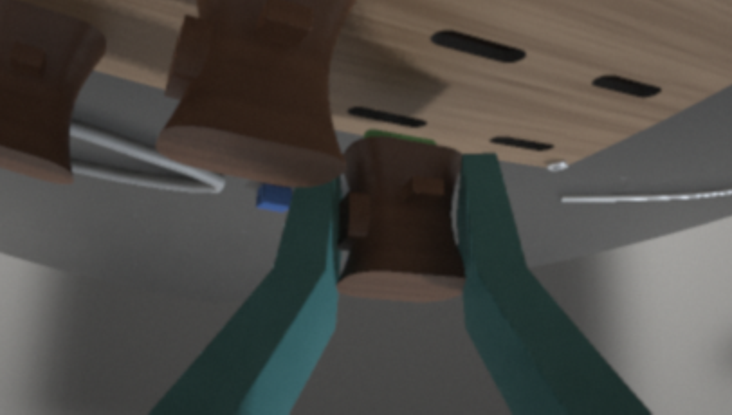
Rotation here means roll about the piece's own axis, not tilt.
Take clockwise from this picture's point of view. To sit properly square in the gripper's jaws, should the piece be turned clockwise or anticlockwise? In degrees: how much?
anticlockwise, 22.2°
